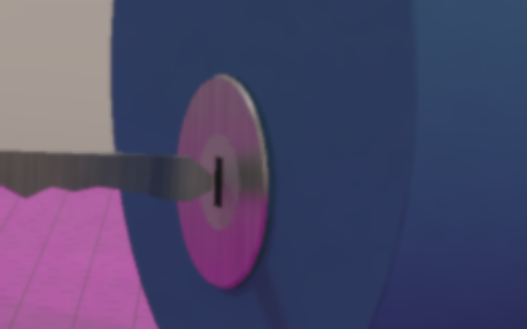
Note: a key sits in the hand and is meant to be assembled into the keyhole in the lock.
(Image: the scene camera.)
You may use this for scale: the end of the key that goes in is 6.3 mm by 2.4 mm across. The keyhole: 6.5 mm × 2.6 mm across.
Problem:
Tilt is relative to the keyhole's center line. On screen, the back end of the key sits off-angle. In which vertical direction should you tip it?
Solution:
Down

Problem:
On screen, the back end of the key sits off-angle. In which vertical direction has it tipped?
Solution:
Up
